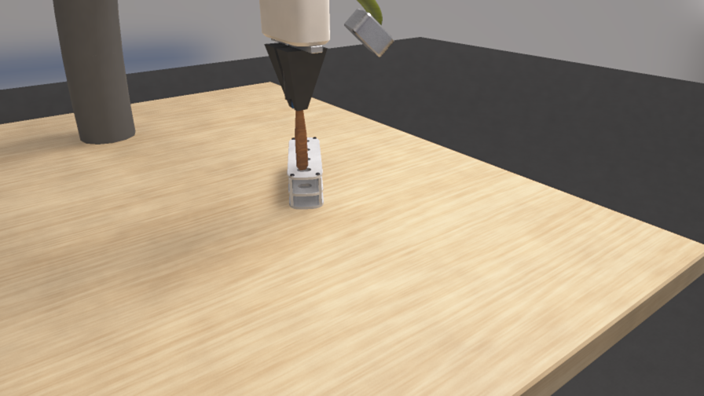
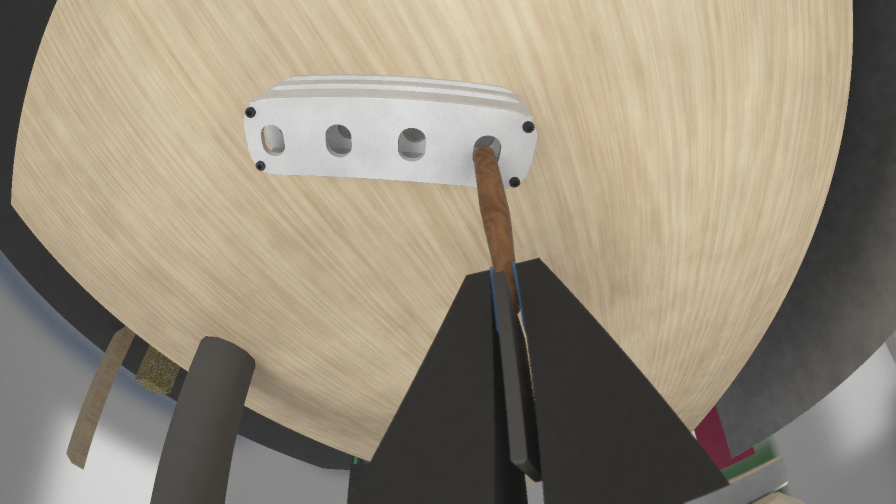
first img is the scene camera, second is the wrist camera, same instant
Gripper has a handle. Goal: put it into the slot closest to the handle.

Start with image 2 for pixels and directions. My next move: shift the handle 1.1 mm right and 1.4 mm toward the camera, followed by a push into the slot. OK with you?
Not yet. Turn the handle 25 degrees clockwise, as seen from its tail end. Then make that move, and guide it straight in.
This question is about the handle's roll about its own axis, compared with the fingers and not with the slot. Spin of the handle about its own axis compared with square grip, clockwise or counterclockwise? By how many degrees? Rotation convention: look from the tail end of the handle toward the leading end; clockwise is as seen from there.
0 degrees
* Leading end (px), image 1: (302, 169)
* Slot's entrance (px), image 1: (304, 169)
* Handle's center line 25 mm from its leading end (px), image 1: (301, 147)
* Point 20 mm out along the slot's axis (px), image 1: (303, 152)
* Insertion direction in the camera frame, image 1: [0.01, 0.90, 0.44]
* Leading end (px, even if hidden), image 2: (484, 156)
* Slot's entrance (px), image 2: (486, 152)
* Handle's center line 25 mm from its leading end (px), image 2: (490, 187)
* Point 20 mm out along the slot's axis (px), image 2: (491, 176)
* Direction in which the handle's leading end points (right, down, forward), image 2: [0.00, -0.69, 0.72]
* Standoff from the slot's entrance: 0.4 mm
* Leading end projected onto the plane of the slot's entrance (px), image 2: (484, 155)
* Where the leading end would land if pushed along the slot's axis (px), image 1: (302, 169)
